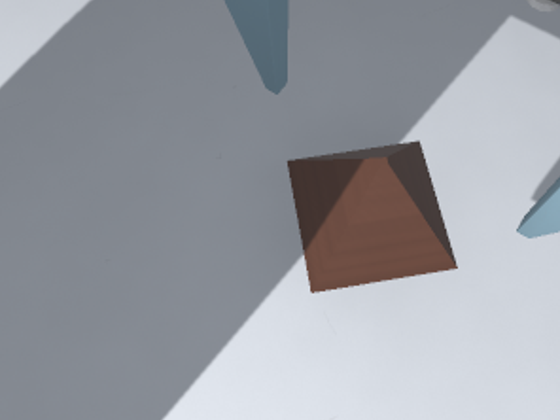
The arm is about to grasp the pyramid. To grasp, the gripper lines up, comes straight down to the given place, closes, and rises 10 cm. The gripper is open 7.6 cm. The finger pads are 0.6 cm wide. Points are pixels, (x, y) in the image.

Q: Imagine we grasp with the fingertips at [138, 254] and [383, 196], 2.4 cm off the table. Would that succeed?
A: No
